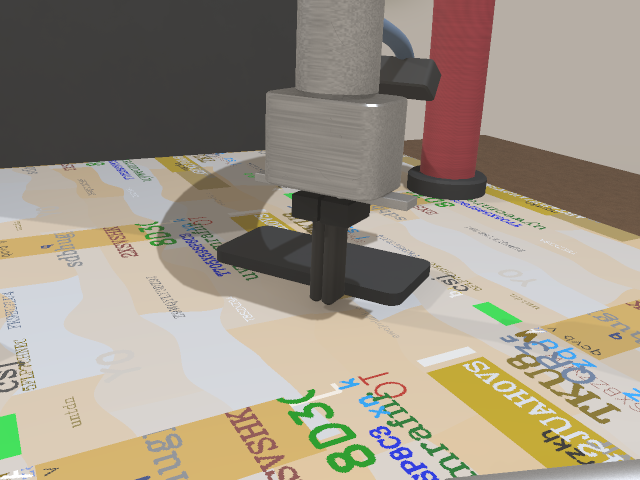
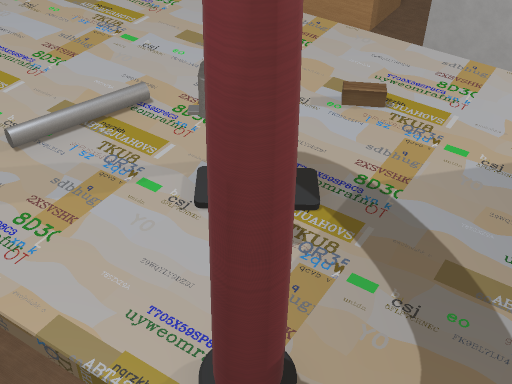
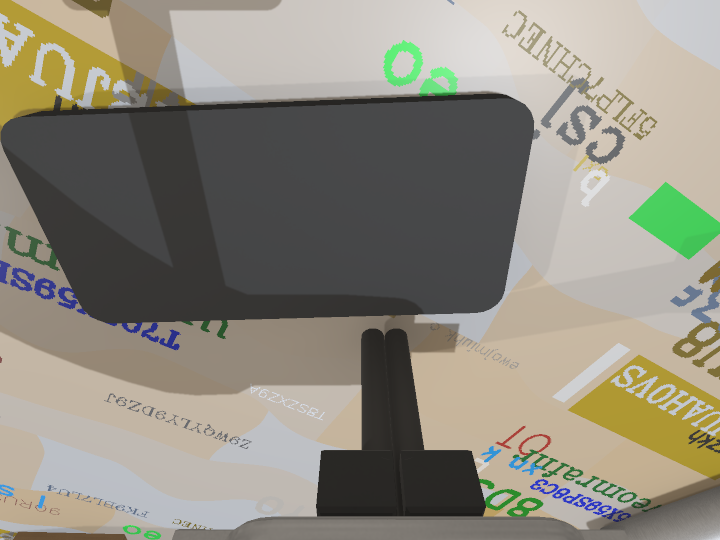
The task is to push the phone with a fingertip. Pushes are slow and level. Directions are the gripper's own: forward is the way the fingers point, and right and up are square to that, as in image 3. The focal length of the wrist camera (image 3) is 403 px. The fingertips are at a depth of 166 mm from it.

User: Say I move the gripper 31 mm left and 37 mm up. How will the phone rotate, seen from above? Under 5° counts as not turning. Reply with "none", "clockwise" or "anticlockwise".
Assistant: none

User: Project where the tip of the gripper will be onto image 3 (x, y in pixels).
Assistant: (301, 268)
